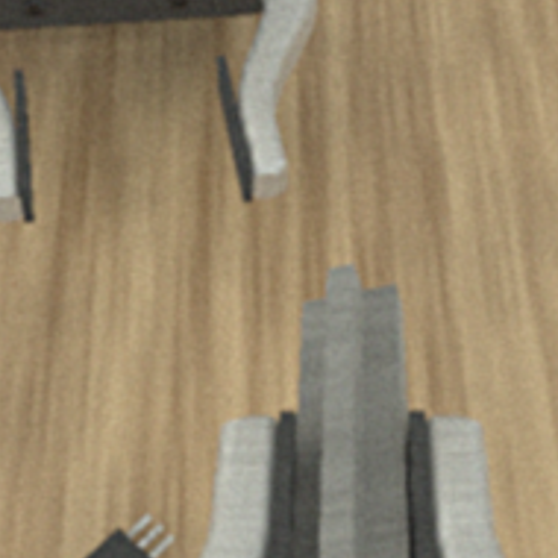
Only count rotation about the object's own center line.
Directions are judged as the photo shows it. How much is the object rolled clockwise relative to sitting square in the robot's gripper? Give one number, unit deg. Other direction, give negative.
-14

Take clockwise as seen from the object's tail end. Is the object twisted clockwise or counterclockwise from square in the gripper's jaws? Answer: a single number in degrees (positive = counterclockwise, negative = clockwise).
14

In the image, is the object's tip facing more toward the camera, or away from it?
Away

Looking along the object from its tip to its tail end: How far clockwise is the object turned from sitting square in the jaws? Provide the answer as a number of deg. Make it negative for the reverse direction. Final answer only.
14

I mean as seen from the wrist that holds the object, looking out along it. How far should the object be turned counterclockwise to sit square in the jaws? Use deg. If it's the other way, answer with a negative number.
-14
